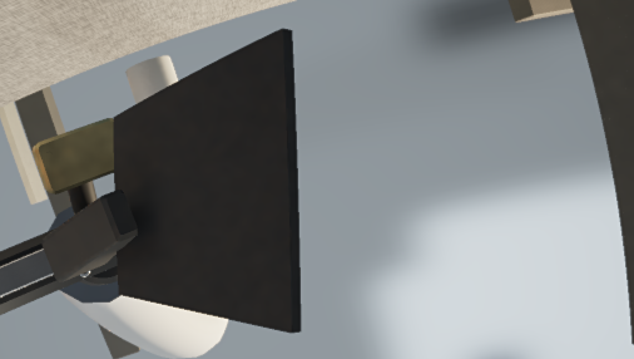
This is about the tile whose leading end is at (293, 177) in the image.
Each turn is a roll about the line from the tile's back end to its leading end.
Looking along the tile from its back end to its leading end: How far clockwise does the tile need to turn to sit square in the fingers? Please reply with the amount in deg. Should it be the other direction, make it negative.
19
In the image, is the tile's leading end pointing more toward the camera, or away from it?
Toward
